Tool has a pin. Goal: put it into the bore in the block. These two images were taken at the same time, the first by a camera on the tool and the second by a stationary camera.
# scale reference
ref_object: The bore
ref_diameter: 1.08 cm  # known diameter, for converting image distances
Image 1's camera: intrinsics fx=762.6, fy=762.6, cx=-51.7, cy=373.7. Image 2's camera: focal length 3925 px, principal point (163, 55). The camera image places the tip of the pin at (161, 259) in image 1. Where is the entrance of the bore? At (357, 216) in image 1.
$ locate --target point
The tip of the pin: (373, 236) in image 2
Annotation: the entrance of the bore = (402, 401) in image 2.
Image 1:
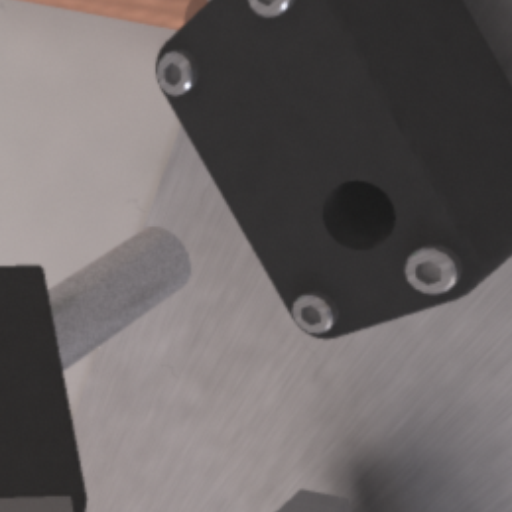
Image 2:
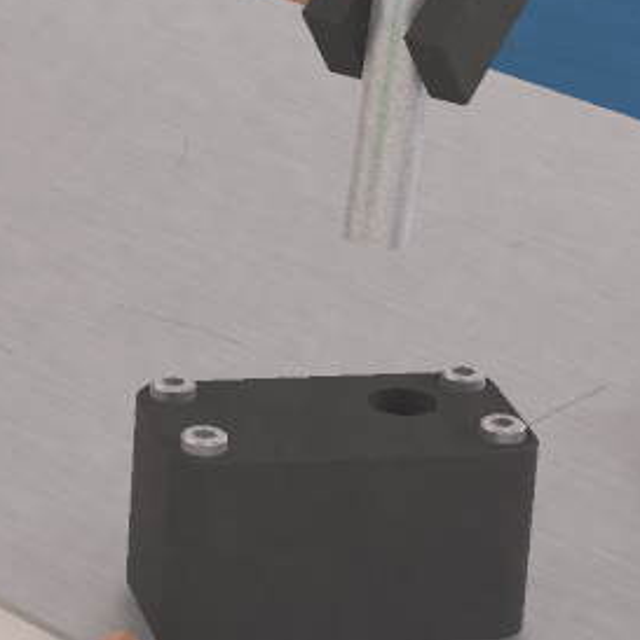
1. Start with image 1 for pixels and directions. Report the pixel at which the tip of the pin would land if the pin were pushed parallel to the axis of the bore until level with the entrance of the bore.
(283, 188)

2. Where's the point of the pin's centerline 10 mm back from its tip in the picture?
(113, 291)

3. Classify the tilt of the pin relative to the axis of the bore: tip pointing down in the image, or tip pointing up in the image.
Up

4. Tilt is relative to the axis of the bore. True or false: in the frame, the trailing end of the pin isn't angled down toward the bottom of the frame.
False

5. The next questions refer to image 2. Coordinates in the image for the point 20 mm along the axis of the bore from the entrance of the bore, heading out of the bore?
(411, 277)

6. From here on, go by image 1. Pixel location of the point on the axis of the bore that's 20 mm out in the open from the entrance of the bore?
(280, 266)

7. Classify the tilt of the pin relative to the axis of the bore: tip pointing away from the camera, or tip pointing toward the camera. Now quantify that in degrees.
3 degrees toward

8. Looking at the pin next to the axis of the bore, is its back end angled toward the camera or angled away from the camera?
Away

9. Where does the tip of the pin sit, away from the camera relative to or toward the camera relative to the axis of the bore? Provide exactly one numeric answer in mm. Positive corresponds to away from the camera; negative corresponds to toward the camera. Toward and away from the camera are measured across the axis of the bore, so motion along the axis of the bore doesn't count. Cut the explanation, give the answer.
7.7

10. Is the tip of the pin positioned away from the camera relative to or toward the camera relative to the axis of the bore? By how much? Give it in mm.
7.7 mm away

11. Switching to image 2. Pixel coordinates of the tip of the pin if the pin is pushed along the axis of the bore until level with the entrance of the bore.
(359, 425)

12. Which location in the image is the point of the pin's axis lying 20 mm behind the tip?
(392, 109)
